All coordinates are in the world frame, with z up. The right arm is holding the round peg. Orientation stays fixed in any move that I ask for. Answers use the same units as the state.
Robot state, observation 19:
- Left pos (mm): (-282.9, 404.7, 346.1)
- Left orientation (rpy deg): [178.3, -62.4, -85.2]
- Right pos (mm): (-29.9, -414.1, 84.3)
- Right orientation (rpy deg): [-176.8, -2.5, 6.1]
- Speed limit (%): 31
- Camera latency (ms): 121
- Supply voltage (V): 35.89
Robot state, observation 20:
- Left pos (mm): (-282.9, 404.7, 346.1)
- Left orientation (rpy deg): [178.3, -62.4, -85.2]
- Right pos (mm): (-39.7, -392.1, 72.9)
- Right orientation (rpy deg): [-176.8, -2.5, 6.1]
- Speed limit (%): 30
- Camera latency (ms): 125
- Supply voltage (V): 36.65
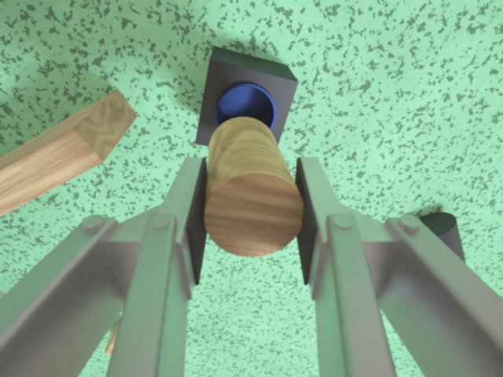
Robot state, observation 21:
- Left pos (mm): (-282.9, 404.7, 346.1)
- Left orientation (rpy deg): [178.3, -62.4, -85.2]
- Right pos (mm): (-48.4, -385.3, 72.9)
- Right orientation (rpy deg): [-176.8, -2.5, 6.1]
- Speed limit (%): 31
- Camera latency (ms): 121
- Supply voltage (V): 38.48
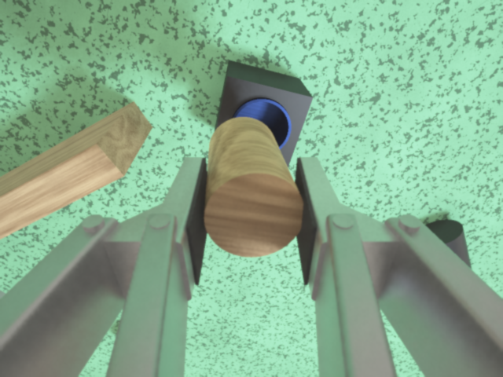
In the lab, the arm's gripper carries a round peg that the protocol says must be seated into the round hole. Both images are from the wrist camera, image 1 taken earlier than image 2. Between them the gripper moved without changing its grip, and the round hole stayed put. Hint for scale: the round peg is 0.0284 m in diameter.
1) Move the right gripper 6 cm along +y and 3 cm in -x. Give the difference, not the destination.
(-30.0, 60.0, 0.0)
